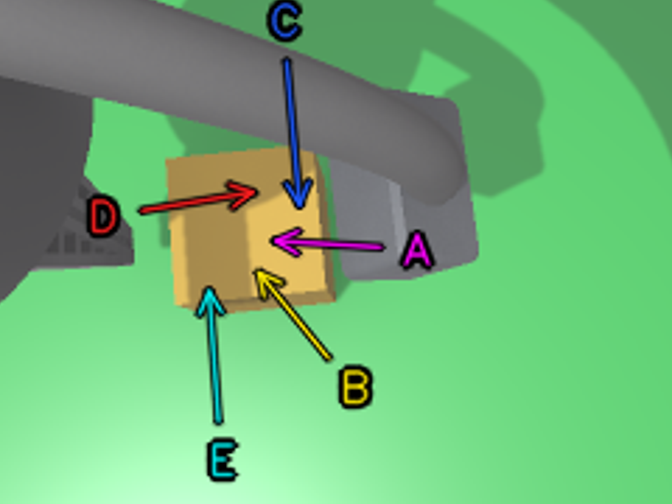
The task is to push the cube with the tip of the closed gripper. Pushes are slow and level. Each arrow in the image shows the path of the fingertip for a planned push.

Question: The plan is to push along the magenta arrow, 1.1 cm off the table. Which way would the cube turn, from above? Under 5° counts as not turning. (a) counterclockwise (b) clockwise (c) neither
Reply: c
